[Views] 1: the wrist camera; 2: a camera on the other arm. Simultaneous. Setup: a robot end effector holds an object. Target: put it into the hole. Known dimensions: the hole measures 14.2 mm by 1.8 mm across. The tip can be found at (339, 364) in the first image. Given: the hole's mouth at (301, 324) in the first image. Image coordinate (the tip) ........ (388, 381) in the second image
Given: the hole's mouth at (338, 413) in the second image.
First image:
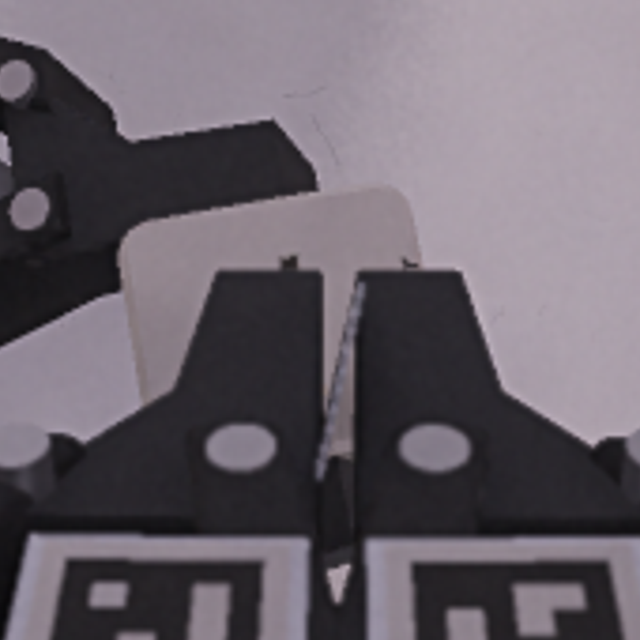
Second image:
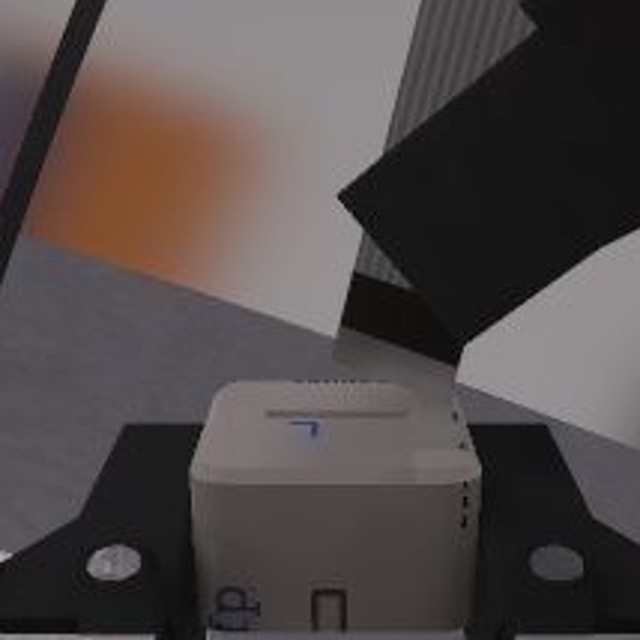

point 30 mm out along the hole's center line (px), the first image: (300, 231)
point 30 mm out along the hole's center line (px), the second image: (338, 114)
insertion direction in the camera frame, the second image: [0.00, 0.92, 0.39]
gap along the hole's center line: 3 mm
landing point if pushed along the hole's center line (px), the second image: (388, 405)
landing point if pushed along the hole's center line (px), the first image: (339, 370)
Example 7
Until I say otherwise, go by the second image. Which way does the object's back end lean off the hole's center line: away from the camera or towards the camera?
towards
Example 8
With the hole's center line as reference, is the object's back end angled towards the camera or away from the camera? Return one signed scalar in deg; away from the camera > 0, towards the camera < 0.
-3.6
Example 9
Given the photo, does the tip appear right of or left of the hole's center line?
right
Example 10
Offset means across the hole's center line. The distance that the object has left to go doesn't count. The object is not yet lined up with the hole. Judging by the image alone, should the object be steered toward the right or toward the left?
Toward the left
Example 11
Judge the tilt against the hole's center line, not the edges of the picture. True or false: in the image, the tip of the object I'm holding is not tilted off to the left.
False
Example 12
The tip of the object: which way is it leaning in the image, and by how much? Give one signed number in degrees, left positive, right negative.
13.3°
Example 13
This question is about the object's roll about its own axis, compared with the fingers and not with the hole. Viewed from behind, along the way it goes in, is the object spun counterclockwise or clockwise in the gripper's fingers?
clockwise
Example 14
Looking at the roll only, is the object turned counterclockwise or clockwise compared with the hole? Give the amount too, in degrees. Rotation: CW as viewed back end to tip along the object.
23.2° clockwise
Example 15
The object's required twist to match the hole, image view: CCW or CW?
CCW
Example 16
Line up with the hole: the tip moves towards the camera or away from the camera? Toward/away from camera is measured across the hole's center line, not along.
towards
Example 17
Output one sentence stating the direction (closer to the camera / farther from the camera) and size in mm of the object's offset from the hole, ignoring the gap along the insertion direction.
The object is 3 mm farther from the camera.
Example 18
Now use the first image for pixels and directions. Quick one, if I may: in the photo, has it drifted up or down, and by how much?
Down, 5 mm
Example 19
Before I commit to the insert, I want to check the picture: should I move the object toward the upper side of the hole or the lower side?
Move it toward the upper side in the picture.
